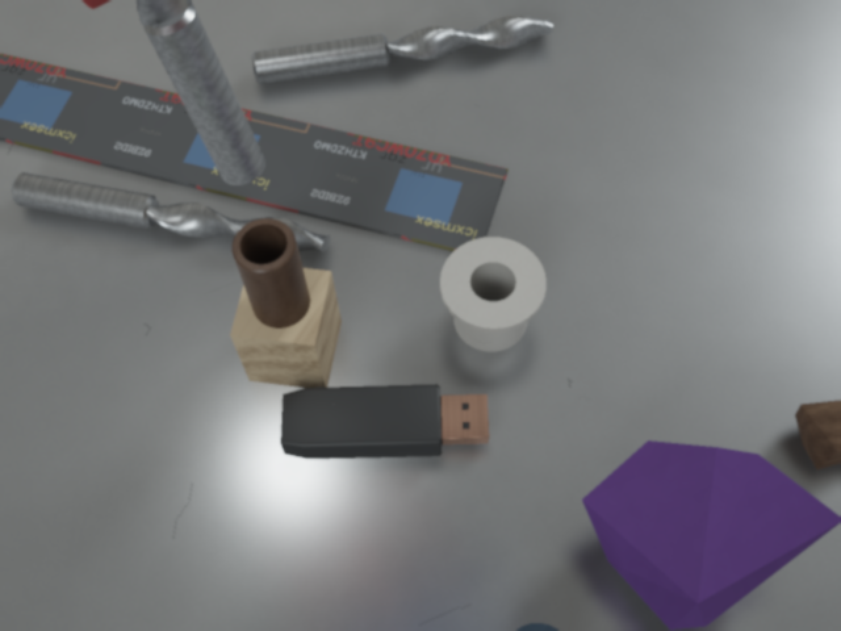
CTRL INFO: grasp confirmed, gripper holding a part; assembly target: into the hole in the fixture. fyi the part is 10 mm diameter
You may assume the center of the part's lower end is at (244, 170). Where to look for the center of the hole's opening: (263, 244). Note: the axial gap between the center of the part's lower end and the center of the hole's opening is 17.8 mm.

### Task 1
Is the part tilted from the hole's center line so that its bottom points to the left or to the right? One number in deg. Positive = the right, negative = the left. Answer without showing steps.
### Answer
+7
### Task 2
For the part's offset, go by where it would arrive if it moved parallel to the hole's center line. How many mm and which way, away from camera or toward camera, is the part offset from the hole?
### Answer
7.4 mm away from the camera.
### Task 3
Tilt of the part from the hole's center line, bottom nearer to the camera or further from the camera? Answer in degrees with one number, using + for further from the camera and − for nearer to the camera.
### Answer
-9
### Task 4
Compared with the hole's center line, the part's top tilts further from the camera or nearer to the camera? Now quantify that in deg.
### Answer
9° further
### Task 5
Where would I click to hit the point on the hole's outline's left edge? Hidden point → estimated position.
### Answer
(240, 250)
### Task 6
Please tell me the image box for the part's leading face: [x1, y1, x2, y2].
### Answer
[226, 157, 262, 184]
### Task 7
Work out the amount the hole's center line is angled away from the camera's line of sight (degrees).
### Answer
34
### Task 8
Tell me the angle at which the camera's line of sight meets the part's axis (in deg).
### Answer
48
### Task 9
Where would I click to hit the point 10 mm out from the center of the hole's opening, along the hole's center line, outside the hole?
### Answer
(256, 219)
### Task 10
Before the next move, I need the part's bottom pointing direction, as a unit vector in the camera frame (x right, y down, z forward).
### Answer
[0.20, 0.56, 0.81]
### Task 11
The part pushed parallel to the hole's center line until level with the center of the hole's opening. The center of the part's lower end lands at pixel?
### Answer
(258, 217)
